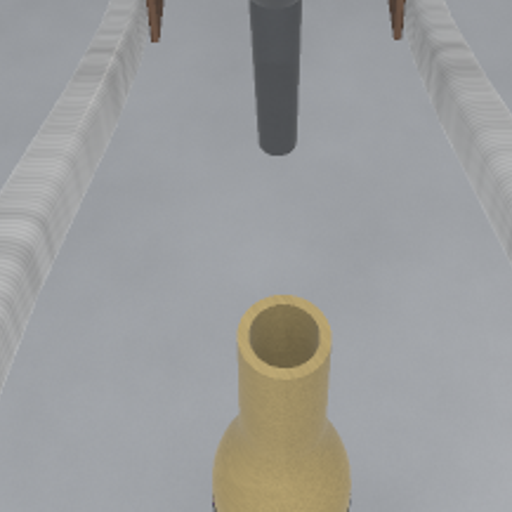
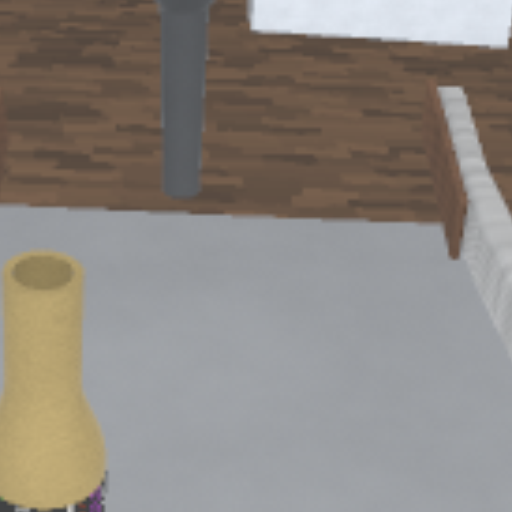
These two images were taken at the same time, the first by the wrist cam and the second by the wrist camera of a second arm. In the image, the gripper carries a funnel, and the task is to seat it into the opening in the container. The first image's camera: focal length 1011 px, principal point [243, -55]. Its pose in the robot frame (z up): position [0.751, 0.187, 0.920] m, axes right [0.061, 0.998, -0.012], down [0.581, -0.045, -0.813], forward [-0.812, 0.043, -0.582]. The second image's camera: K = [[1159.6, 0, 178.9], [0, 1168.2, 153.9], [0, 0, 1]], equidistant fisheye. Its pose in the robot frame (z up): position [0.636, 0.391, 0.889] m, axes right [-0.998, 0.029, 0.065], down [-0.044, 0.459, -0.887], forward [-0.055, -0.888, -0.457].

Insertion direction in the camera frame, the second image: [-0.06, 0.89, 0.46]
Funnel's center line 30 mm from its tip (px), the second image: [183, 39]
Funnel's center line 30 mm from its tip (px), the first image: [275, 19]
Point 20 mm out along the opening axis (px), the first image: [285, 262]
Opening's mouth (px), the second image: [43, 272]

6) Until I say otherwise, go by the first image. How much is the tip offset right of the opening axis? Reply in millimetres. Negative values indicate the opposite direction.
-2

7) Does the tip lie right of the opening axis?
No

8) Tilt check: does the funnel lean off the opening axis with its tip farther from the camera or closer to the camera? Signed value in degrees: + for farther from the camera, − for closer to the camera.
3

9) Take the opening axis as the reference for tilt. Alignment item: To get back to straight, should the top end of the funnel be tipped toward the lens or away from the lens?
The top end should be tipped 3° away from the lens.
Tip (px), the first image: [277, 141]
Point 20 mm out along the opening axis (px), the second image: [43, 183]
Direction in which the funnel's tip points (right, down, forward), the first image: [0.03, 0.78, 0.62]
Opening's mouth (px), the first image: [284, 335]
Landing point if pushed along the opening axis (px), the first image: [276, 215]
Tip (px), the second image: [181, 189]
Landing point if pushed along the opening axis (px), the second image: [174, 280]
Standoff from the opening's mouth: 20 mm

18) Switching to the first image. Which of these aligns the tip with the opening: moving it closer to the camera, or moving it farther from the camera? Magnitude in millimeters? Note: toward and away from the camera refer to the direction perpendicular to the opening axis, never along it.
Closer, 26 mm

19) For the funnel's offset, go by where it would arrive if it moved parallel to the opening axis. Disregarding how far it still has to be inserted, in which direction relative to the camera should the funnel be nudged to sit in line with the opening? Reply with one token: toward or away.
toward

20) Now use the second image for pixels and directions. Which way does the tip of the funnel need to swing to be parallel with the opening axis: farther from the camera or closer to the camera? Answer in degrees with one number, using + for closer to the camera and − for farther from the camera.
-1
